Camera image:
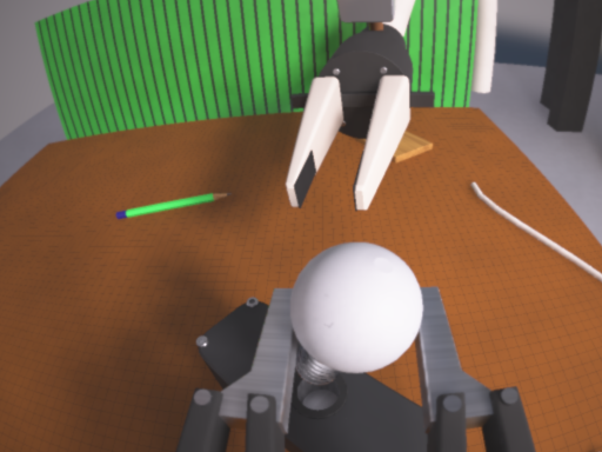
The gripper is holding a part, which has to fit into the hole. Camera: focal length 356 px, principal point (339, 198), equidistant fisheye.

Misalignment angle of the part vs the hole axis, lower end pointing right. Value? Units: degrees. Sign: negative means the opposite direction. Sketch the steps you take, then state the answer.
Lower end at (316, 365)
50 mm back along its center line: (371, 284)
If it were straight, that would be at (300, 274)
The difference has a component of 68.4 px right
At about 3.77 px/mm, that's 68.4 / 3.77 = 18.1 mm
Its upper end leans asin(18.1 / 50) = 21° that way, so its lower end points left
So: -21
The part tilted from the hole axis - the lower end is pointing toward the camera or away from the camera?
away
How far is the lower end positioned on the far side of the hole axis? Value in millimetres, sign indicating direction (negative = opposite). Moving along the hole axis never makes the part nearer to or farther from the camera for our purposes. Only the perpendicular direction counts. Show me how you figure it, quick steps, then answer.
Lower end at (316, 365), hole at (318, 391)
Gap along the axis ≈ 24.0 mm
Pushed straight in, it lands at (321, 392)
Its miss has a component of 1.3 px toward the camera
Scale that way ≈ 2.08 px/mm
Offset = 1.3 / 2.08 = 0.6 mm
So: -0.6
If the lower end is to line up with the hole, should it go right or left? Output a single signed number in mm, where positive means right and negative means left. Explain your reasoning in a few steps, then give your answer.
Lower end at (316, 365), hole at (318, 391)
Gap along the axis ≈ 24.0 mm
Pushed straight in, it lands at (321, 392)
Its miss has a component of 3.0 px right
Scale that way ≈ 2.38 px/mm
Offset = 3.0 / 2.38 = 1.3 mm
So: -1.3
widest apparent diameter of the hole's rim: 42 px
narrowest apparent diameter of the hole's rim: 36 px
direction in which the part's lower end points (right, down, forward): [-0.34, 0.76, 0.55]
